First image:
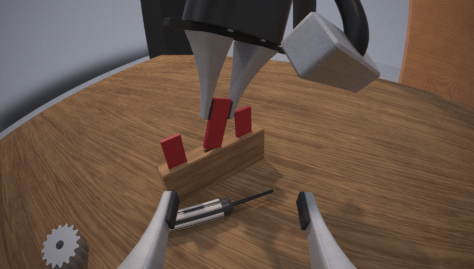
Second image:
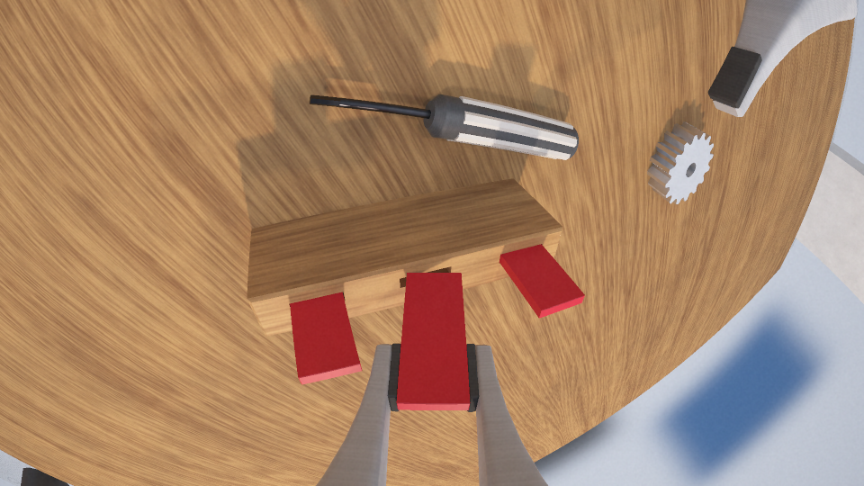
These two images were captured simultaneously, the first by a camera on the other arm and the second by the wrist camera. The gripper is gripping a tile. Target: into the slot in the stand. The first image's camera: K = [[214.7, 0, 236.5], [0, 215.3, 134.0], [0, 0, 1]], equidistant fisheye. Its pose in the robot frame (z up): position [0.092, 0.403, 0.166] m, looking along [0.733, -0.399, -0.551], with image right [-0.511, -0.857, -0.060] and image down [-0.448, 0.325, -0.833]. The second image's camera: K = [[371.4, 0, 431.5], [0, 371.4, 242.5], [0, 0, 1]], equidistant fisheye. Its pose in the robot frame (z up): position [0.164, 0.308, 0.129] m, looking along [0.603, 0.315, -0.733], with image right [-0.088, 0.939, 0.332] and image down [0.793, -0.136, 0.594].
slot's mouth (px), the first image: (212, 147)
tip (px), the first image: (212, 147)
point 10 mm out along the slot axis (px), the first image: (211, 139)
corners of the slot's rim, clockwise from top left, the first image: (203, 150), (219, 143), (222, 145), (205, 152)
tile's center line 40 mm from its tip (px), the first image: (220, 107)
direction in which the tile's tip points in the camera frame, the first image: [-0.23, 0.90, 0.37]
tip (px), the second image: (434, 276)
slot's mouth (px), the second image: (425, 277)
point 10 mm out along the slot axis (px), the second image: (435, 297)
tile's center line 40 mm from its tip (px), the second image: (433, 379)
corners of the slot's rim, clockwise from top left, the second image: (399, 278), (451, 266), (450, 275), (400, 288)
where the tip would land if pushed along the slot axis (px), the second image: (431, 270)
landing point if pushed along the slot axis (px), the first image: (212, 149)
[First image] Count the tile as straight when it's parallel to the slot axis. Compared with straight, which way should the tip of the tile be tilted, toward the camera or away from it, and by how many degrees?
Away from the camera, 8°
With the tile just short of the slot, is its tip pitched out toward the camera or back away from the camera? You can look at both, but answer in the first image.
Out toward the camera
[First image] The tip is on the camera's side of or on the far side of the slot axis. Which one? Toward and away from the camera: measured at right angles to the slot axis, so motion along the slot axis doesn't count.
camera's side
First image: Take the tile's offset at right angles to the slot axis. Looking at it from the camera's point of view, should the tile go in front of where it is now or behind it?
behind
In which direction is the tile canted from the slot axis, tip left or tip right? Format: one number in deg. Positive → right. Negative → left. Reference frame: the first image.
-18
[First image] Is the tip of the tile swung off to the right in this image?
No.
